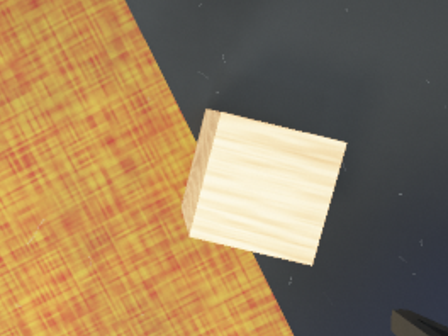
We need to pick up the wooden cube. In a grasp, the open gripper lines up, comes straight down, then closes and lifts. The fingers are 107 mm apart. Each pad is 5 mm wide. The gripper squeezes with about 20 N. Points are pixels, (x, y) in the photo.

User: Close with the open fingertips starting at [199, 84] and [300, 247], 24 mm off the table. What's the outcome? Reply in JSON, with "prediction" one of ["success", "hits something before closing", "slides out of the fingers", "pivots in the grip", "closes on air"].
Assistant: {"prediction": "success"}
